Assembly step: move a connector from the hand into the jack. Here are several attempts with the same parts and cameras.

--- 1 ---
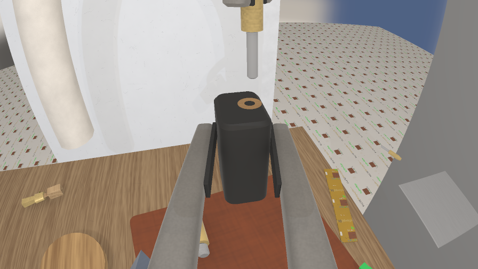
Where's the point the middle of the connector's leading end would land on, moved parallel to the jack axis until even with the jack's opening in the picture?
[252, 107]
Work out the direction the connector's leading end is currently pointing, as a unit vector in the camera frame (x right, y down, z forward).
[0.02, 0.82, 0.58]

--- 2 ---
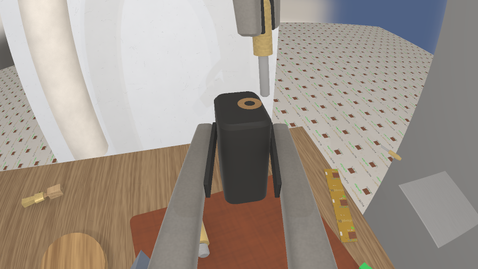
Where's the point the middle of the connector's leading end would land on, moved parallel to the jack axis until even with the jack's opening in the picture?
[264, 98]
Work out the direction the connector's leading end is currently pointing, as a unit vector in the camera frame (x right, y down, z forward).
[0.08, 0.84, 0.53]

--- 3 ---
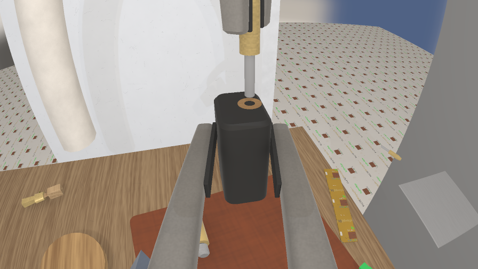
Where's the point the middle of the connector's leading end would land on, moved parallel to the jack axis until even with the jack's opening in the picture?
[249, 103]
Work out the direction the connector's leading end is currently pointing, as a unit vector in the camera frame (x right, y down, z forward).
[0.01, 0.83, 0.56]
